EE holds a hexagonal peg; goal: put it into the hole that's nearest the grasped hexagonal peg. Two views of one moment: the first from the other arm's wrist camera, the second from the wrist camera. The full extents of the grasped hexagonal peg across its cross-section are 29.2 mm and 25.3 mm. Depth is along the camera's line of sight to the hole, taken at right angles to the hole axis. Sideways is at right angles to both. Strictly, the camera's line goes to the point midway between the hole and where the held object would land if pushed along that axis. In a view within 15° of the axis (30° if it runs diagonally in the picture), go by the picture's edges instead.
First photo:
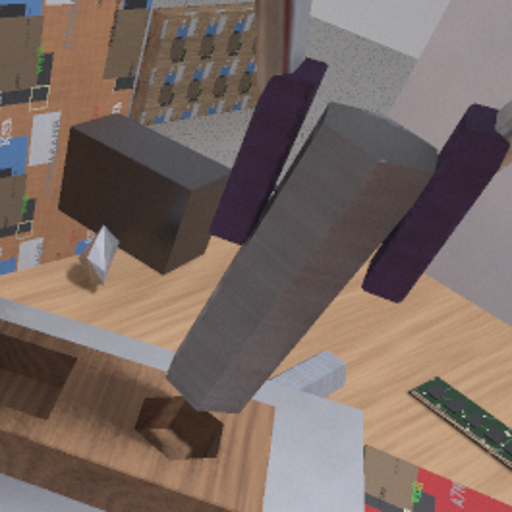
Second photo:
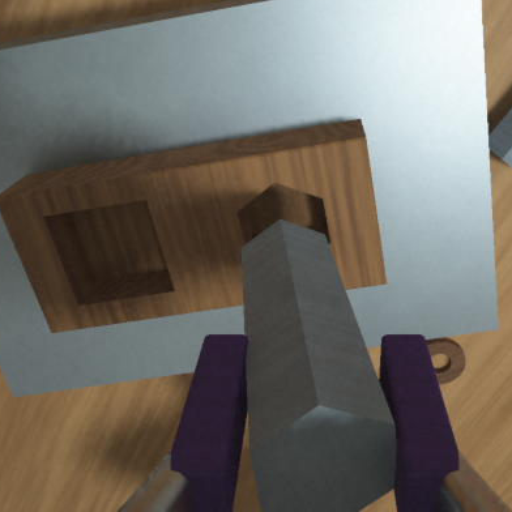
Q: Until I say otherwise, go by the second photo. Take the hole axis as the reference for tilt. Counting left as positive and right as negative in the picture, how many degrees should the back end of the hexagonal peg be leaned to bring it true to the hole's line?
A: 8°
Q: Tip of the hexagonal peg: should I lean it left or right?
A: Right.
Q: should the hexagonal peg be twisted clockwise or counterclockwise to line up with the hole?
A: counterclockwise
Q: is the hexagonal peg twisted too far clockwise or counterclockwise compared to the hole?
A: clockwise
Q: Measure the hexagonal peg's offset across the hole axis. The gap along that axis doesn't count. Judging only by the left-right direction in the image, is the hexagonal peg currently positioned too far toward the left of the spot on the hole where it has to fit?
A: No
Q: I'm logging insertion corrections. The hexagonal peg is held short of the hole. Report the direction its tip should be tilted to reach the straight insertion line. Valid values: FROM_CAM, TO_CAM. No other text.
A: TO_CAM
